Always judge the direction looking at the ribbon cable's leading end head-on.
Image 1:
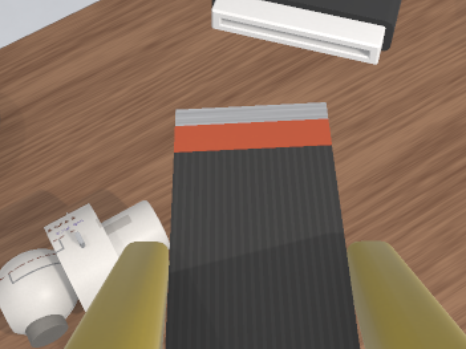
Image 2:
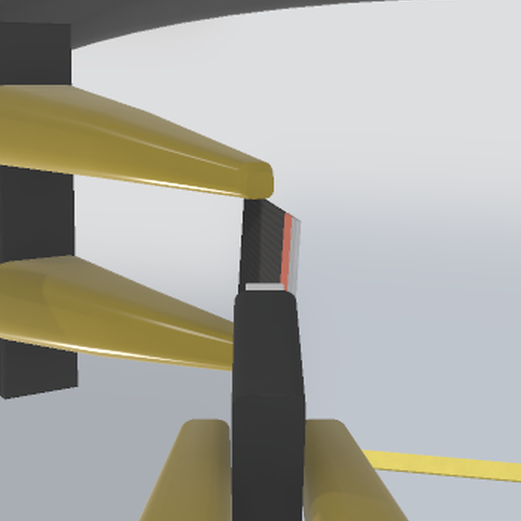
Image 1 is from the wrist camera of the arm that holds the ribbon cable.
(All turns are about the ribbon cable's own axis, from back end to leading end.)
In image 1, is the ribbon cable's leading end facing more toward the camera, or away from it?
Away

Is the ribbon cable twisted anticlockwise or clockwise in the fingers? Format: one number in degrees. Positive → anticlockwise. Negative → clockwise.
-4
